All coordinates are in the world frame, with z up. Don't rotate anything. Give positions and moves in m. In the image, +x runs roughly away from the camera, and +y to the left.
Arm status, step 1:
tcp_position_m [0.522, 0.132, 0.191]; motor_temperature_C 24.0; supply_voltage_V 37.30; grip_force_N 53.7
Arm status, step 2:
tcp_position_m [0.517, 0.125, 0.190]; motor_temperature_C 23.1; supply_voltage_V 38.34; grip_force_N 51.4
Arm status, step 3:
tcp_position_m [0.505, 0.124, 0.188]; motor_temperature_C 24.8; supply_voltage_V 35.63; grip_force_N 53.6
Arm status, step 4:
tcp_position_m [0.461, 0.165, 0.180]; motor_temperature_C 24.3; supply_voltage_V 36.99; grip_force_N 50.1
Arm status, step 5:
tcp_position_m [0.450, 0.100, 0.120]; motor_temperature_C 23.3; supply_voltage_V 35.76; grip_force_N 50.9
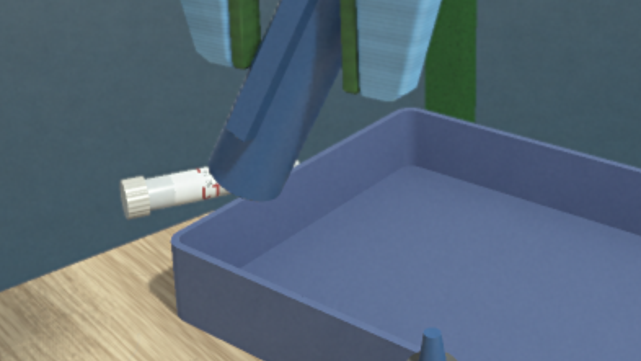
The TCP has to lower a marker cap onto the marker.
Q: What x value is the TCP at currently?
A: 0.450 m
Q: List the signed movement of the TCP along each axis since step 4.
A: [-0.011, -0.065, -0.060]
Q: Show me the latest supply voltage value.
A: 35.76 V
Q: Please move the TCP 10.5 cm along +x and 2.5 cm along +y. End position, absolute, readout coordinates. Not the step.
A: [0.555, 0.125, 0.120]
